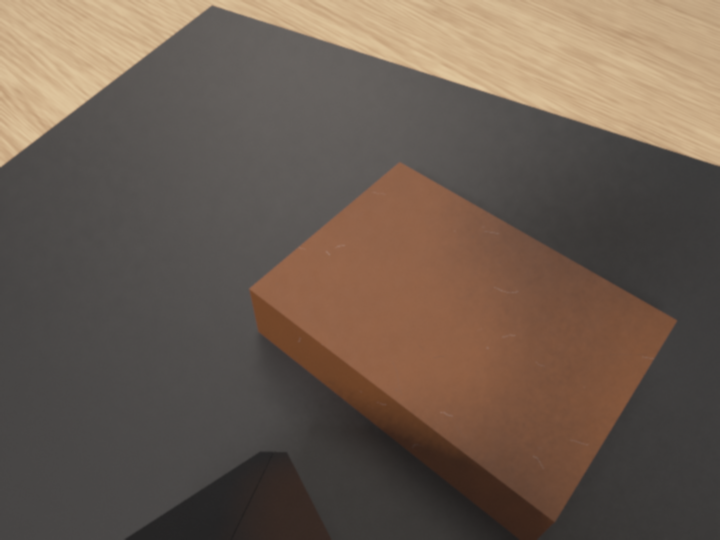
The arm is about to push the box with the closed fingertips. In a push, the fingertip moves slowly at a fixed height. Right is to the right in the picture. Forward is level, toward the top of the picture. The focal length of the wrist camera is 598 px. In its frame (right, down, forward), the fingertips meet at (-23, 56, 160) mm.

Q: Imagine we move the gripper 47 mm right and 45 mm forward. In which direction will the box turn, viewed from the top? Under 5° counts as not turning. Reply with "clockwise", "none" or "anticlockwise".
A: none

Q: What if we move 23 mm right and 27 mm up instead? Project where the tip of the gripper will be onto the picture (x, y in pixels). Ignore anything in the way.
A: (364, 441)

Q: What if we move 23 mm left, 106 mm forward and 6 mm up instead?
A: (233, 180)

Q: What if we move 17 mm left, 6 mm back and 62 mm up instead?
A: (141, 396)

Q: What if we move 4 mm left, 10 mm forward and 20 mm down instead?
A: (270, 468)
